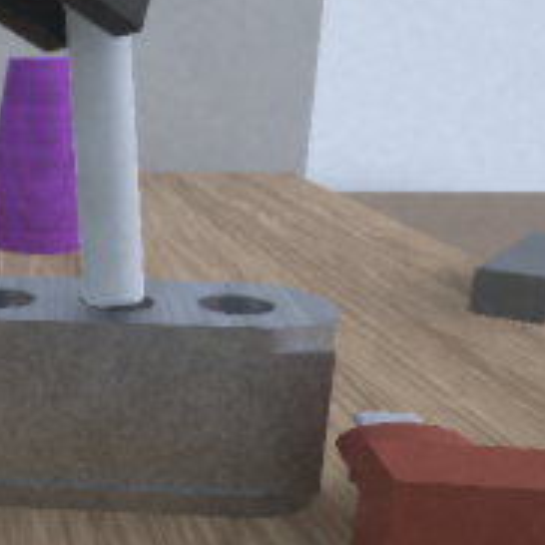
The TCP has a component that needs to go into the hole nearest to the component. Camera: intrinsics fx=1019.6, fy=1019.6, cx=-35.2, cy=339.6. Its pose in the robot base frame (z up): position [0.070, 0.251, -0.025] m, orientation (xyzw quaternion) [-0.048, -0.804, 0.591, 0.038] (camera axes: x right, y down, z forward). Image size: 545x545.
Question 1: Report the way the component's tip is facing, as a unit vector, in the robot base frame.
[-0.07, 0.15, -0.99]
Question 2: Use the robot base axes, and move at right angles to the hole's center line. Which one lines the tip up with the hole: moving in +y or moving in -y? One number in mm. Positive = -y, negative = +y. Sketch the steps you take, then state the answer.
Move right ≈ 0.4 mm, along [-0.96, 0.27, 0.00]
Move away from the camera ≈ 5.0 mm, along [-0.27, -0.96, 0.00]
y: 0.4 × 0.27 + 5.0 × -0.96 = -4.7 mm
Answer: 4.7
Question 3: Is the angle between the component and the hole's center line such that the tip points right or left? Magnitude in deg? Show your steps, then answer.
Tip at (114, 302)
50 mm back along its center line: (99, 61)
If it were straight, that would be at (126, 59)
The difference has a component of 26.7 px left
At about 4.98 px/mm, that's 26.7 / 4.98 = 5.4 mm
Its tail end leans asin(5.4 / 50) = 6° that way, so its tip points right
Answer: 6 degrees right
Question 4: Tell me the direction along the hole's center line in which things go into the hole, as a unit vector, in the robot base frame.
[0.00, 0.00, -1.00]
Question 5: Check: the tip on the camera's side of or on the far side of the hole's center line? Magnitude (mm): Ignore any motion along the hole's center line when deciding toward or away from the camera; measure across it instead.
Unclear from this view: probably between 8.0 mm to the camera's side and 3.0 mm to the far side. I'd look again from closer, or from another side.
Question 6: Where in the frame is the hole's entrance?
(115, 301)
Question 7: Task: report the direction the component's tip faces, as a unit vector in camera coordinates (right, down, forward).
[0.08, 0.98, 0.16]
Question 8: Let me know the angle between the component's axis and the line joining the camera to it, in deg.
82
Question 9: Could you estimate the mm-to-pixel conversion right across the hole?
4.6
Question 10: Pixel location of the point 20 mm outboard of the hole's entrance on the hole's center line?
(120, 210)
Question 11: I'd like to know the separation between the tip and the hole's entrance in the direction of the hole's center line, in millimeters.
1.1
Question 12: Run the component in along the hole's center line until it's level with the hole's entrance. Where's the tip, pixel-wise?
(113, 307)
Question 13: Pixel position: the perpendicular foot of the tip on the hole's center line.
(116, 296)
